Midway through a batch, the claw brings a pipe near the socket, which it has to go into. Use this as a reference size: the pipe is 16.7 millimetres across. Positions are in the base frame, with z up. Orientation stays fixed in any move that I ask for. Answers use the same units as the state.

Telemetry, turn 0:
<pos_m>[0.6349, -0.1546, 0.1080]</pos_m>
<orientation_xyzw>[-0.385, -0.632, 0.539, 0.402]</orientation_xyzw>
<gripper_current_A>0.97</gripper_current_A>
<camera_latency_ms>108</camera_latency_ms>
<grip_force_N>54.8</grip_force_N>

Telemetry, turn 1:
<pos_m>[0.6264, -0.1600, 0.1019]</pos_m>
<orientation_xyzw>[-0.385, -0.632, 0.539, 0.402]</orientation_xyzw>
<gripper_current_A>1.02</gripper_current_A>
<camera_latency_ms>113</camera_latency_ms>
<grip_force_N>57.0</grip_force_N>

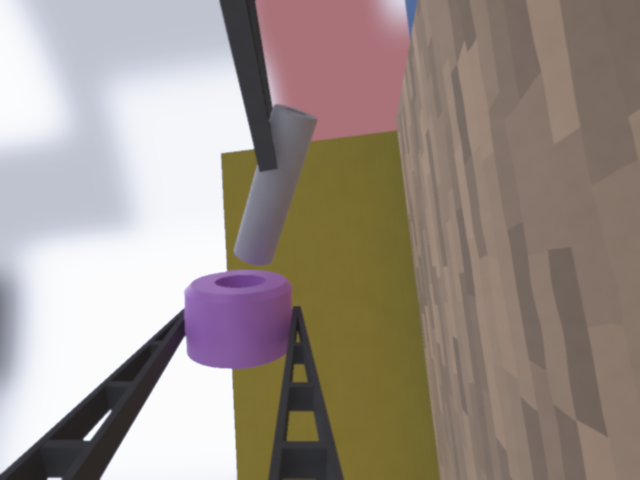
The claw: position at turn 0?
[0.6349, -0.1546, 0.1080]

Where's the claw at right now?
[0.6264, -0.1600, 0.1019]

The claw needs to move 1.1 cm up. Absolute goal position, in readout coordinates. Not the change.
[0.6264, -0.1600, 0.1129]
